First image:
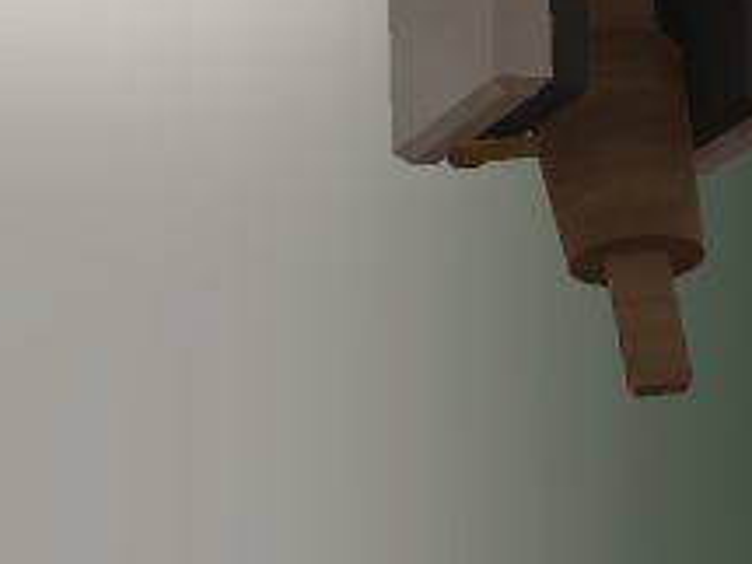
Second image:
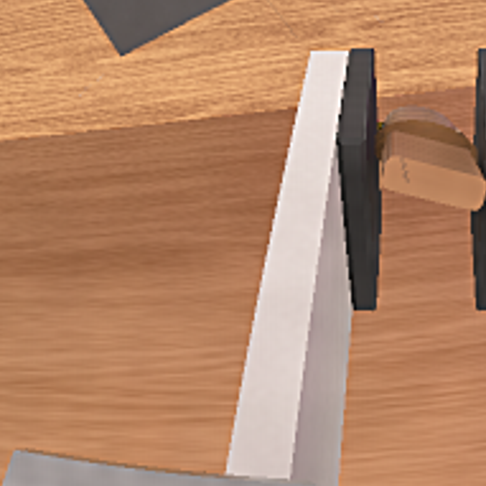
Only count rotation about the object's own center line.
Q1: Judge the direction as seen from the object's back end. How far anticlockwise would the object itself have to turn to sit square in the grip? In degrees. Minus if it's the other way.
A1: 15.0

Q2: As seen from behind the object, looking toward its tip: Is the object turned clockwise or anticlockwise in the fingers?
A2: clockwise

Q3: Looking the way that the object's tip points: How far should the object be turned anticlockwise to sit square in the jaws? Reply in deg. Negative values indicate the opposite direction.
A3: 15.0

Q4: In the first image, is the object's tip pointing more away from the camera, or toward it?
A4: toward
